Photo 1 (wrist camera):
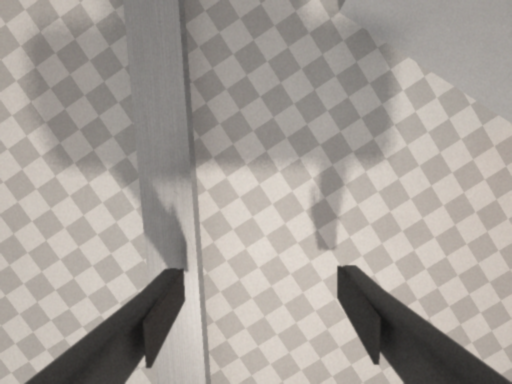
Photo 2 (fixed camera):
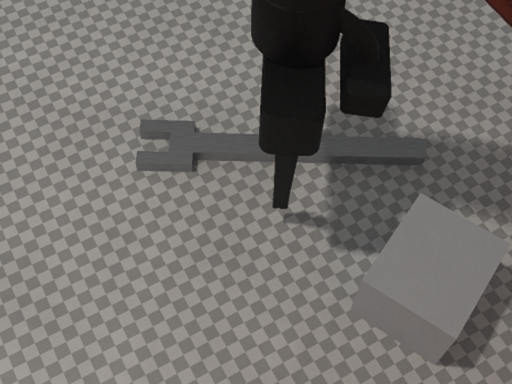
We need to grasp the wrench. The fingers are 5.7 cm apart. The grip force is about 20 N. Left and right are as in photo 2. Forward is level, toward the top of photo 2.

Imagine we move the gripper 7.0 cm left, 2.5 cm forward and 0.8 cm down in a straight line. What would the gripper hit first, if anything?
Nothing
